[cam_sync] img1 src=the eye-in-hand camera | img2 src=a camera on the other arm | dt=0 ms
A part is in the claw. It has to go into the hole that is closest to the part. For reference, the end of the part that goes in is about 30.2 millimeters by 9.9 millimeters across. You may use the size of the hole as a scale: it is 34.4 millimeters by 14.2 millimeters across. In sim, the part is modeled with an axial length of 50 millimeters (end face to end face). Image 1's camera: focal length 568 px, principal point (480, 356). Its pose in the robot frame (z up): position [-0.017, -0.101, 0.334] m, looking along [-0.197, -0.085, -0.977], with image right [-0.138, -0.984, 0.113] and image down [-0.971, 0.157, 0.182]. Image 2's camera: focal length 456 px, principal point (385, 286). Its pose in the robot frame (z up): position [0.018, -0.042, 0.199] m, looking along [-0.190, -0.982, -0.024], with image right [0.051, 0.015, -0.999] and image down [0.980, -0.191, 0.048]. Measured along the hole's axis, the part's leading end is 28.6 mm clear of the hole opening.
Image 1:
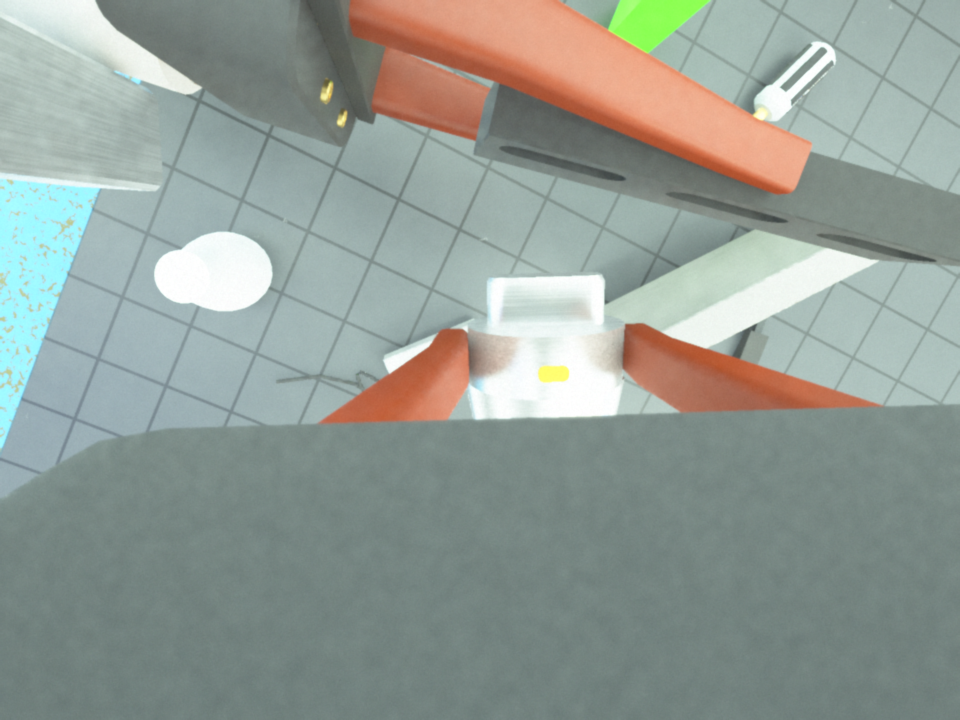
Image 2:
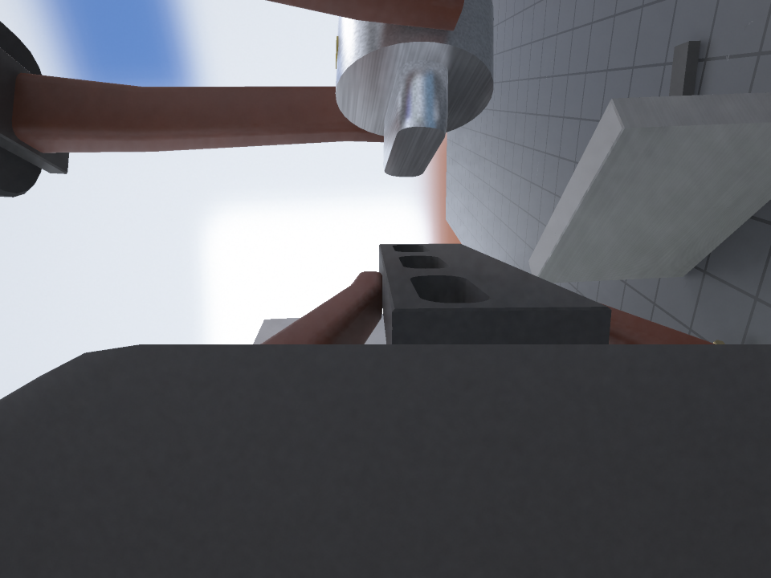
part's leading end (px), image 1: (545, 275)
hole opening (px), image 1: (562, 164)
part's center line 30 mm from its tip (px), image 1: (544, 386)
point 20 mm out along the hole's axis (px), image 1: (543, 240)
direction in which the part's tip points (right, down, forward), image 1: [-0.03, -0.97, -0.26]
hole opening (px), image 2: (445, 286)
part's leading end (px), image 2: (411, 155)
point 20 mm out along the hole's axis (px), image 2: (447, 196)
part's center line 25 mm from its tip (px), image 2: (413, 45)
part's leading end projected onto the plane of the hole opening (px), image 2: (410, 286)
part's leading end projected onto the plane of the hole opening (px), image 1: (574, 161)
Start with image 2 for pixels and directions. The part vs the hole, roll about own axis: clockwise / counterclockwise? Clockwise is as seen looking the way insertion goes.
counterclockwise
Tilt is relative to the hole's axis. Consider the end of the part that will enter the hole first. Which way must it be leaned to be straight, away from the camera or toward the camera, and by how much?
Away from the camera, 15°
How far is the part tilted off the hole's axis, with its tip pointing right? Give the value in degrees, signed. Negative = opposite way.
0
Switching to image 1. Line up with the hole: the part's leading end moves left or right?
left
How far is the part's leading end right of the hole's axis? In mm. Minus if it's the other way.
3
